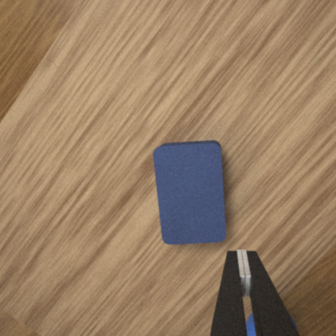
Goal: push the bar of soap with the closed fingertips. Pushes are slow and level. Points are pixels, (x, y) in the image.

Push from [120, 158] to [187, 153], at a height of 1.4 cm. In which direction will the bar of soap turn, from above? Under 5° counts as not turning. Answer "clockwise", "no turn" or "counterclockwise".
clockwise
